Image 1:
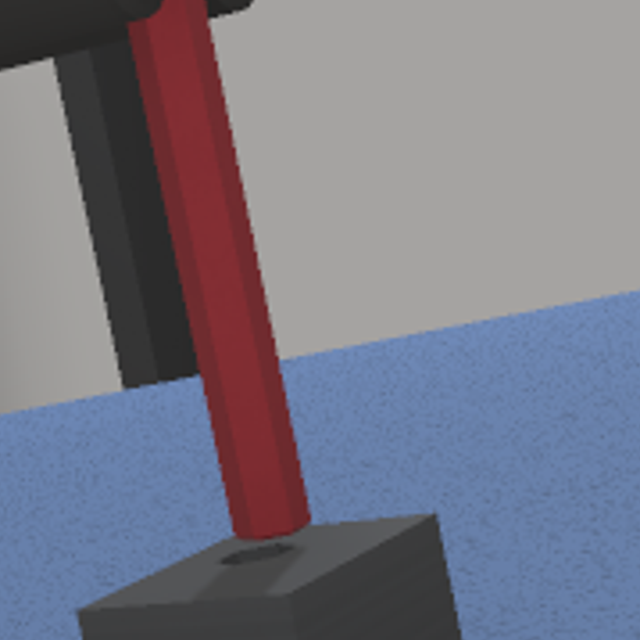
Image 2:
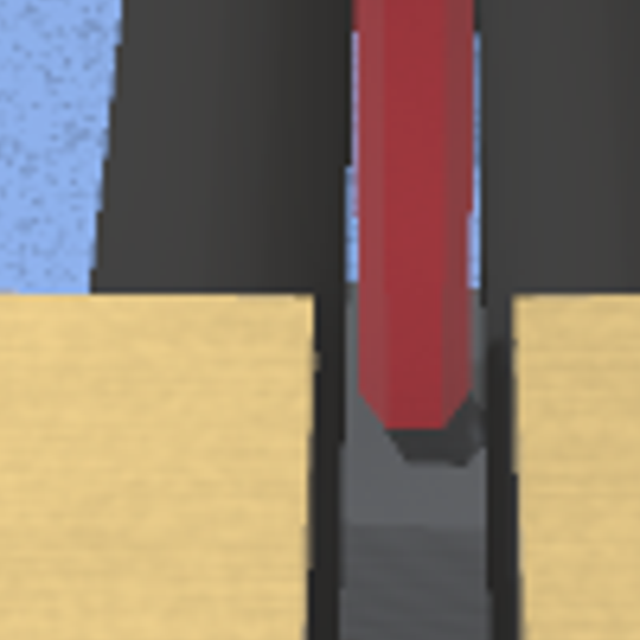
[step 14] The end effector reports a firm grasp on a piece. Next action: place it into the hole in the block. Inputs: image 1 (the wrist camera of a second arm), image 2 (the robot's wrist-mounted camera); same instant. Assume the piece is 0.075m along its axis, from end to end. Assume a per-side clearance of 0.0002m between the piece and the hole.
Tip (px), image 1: (274, 533)
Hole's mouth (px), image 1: (255, 554)
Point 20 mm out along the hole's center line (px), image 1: (213, 351)
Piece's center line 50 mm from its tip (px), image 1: (167, 21)
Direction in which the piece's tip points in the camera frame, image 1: [0.20, 0.98, 0.08]
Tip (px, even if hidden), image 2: (414, 398)
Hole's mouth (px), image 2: (439, 427)
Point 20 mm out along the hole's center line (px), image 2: (441, 228)
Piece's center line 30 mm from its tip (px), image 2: (414, 84)
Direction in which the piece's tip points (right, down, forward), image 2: [0.00, 0.82, 0.57]
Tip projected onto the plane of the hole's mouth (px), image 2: (414, 412)
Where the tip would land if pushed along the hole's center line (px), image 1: (277, 548)

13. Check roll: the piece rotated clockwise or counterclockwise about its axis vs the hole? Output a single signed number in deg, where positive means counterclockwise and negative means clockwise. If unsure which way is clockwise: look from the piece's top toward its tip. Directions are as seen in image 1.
+3

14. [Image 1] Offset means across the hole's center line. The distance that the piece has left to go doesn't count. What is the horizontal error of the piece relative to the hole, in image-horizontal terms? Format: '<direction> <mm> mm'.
right 2.2 mm

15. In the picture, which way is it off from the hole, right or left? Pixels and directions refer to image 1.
right

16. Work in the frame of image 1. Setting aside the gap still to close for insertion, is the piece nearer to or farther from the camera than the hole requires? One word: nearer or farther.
farther
